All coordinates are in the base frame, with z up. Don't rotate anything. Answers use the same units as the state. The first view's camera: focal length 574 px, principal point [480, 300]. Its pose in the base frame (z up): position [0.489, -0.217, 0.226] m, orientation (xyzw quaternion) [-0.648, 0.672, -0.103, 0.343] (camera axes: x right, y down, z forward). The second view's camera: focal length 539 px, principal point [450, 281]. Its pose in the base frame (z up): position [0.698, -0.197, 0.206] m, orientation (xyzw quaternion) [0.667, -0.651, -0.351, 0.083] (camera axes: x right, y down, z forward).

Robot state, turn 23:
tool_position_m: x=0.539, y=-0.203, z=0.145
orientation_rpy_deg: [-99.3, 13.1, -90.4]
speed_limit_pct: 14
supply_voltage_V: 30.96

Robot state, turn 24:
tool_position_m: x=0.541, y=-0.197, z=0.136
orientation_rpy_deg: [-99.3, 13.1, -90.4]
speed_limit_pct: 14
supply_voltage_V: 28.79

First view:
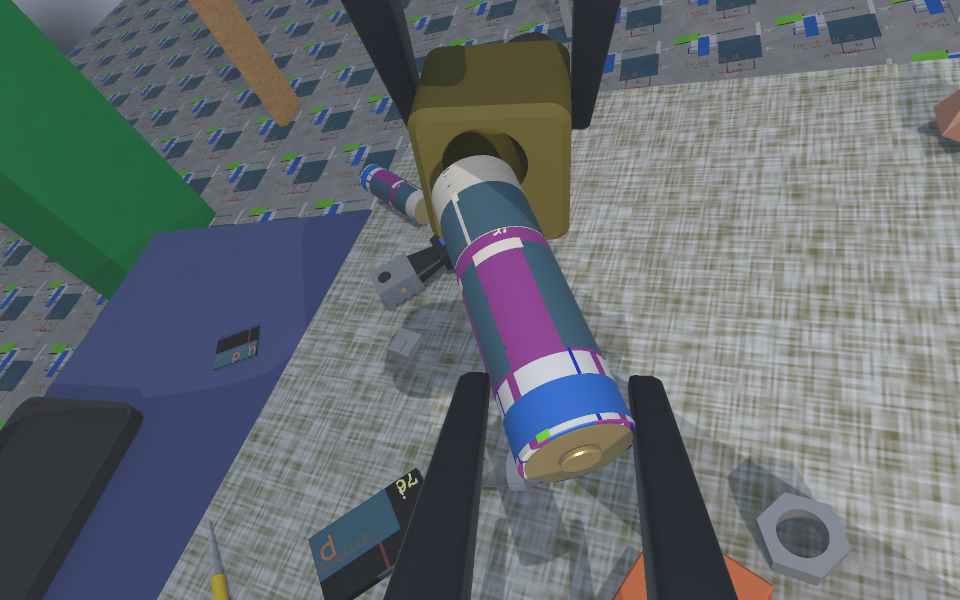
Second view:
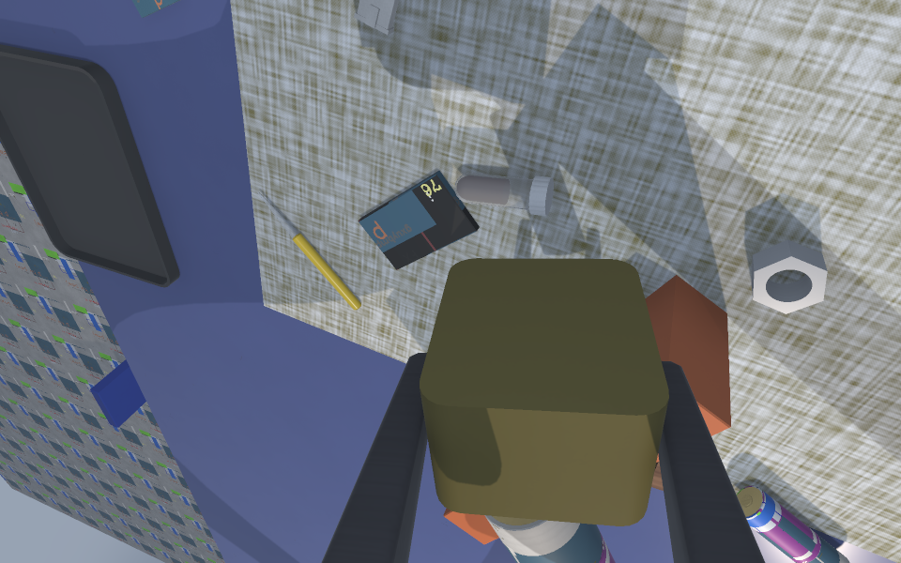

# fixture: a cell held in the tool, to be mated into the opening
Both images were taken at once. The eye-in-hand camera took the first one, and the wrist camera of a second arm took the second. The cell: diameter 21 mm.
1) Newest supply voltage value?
28.79 V
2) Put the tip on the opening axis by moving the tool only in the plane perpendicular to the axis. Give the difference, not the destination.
x=0.000, y=-0.002, z=0.000
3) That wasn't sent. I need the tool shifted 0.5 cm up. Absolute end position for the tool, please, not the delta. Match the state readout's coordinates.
x=0.541, y=-0.197, z=0.141
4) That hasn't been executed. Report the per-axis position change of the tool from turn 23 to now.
x=0.002, y=0.006, z=-0.009
